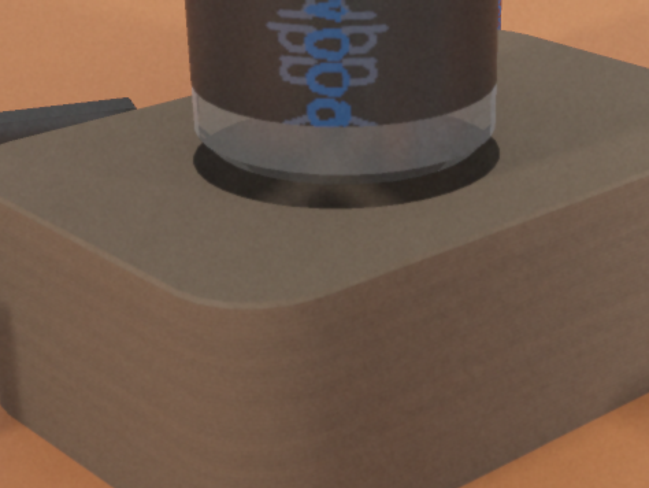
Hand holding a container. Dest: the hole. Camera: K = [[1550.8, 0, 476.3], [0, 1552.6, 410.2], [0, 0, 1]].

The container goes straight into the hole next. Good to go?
Yes. It's lined up and straight, so guide it straight in.
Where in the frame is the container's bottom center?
[346, 135]
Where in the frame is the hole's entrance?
[347, 152]
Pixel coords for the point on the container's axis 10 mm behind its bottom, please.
[344, 60]
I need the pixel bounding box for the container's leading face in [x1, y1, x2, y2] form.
[211, 92, 478, 184]
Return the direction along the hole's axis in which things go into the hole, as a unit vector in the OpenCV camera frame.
[0.00, 0.87, 0.49]
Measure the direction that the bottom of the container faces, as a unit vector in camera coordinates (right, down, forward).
[-0.02, 0.87, 0.49]
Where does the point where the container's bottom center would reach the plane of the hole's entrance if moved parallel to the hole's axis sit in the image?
[347, 151]
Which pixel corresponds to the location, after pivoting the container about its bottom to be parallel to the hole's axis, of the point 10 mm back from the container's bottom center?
[343, 59]
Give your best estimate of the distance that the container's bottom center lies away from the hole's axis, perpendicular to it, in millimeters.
0
